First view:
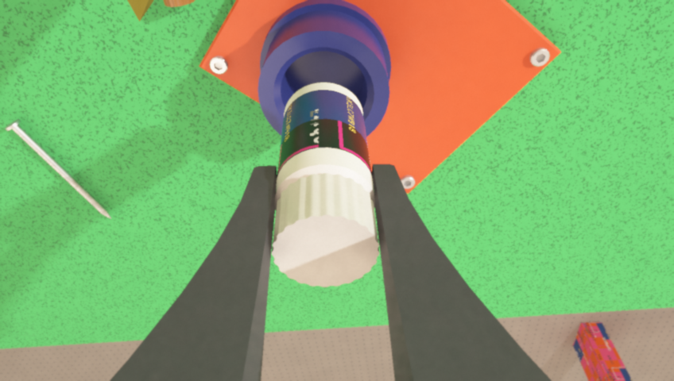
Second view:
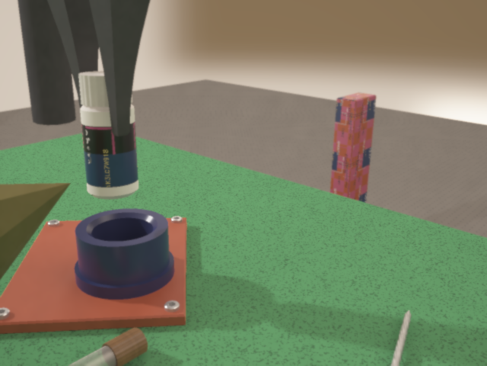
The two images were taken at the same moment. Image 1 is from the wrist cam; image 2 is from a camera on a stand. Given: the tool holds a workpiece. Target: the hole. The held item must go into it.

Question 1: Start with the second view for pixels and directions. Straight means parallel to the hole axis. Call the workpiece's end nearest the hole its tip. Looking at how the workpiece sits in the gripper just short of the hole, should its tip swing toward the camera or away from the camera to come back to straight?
Its tip should swing 3° away from the camera.

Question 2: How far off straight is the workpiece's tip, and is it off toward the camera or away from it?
3°, toward the camera

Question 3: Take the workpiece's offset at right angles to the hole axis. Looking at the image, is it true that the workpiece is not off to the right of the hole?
Yes

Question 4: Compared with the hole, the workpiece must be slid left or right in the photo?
Right

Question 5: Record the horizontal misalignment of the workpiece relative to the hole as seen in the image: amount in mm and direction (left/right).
3 mm left

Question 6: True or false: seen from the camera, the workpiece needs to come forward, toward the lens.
False
